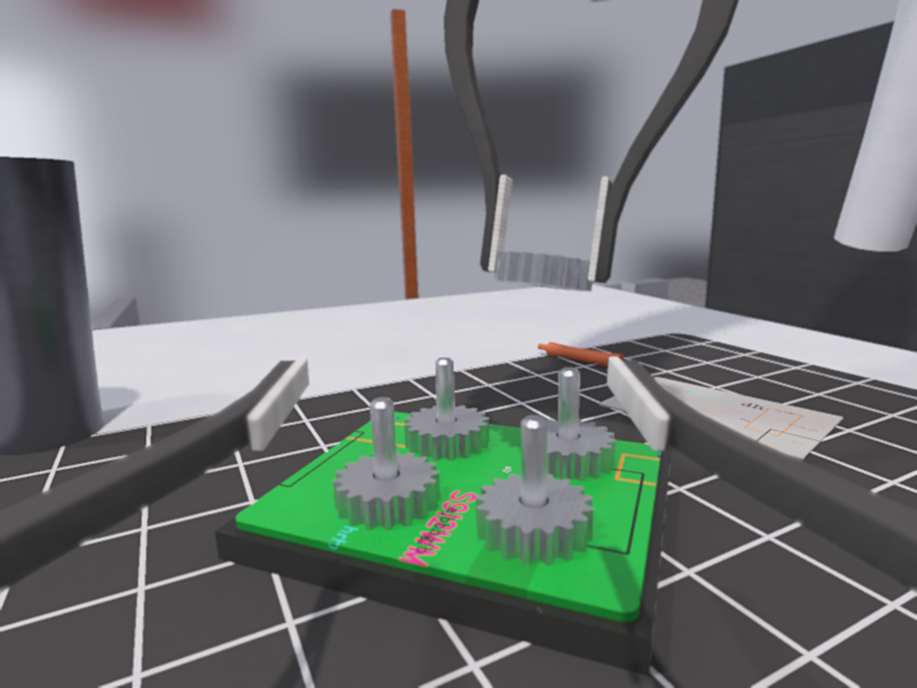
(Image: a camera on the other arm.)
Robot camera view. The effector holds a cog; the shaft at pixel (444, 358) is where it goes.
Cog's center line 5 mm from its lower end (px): [544, 270]
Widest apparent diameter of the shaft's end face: 13 px
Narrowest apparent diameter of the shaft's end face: 4 px
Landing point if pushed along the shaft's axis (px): [541, 366]
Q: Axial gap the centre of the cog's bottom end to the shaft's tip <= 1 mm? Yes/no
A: No
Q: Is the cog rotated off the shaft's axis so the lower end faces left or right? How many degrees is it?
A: Left, 8°
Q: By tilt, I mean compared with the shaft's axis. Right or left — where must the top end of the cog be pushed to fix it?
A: It must be pushed to the left.
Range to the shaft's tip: 19.6 cm
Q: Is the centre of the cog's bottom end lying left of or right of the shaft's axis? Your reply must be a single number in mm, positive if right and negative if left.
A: 32.5
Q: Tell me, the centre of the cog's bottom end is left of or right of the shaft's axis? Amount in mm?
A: Right, 32.5 mm
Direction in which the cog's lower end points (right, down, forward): [-0.12, 0.99, 0.08]
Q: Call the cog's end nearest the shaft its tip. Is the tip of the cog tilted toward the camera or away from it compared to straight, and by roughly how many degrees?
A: Toward the camera, 10°
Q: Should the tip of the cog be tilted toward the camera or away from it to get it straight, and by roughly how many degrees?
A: Away from the camera, 10°
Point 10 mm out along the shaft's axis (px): [443, 330]
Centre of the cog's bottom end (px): [542, 286]
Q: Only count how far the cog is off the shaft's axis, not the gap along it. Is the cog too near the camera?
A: Yes
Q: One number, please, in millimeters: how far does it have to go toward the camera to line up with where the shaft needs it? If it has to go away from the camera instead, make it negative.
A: -10.9 mm
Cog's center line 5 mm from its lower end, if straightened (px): [542, 270]
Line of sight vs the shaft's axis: 74°
